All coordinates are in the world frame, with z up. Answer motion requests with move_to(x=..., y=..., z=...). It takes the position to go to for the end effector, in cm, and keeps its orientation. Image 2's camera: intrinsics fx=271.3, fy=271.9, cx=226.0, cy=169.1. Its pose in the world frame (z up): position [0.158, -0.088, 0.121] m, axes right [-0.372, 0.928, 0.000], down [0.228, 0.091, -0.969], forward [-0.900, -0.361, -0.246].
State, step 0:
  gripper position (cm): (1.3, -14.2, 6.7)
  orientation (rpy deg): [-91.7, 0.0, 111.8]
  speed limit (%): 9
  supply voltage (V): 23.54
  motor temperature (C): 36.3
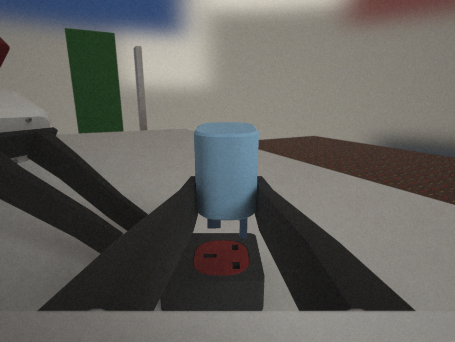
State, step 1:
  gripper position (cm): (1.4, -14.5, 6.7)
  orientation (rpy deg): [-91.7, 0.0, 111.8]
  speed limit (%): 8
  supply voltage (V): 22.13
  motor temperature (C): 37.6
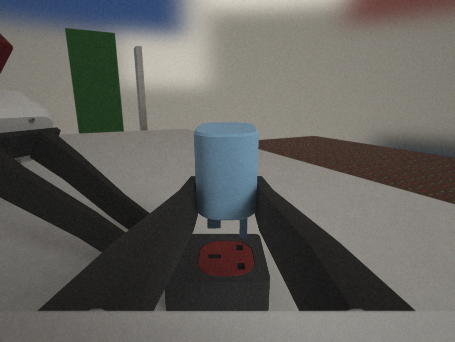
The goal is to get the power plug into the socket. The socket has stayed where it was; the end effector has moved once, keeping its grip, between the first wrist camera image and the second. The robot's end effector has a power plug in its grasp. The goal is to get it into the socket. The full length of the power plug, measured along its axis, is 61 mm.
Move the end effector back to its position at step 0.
move_to(x=1.3, y=-14.2, z=6.7)
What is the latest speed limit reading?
8%
